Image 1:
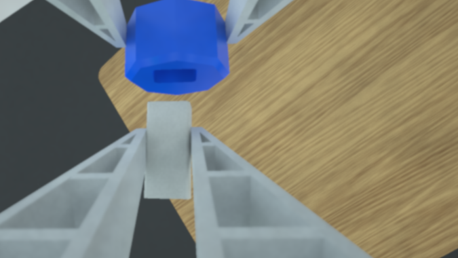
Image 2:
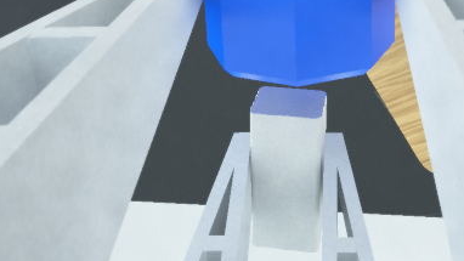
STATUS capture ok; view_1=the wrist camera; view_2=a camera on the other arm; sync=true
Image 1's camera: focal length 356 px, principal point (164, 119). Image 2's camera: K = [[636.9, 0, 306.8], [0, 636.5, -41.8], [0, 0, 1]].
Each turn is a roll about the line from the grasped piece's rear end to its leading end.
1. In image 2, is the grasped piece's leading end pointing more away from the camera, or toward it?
toward

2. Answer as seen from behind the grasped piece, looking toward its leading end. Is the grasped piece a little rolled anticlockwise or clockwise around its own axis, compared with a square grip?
anticlockwise

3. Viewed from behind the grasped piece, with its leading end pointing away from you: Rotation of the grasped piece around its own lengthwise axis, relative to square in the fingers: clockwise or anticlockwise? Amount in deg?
5° anticlockwise

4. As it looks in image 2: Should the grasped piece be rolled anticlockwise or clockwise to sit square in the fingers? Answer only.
anticlockwise
